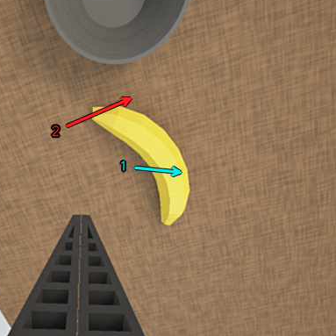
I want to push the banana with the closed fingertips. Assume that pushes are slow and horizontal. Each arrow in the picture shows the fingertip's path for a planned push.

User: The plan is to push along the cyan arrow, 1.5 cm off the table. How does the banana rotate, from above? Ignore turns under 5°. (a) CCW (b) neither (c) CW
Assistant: a
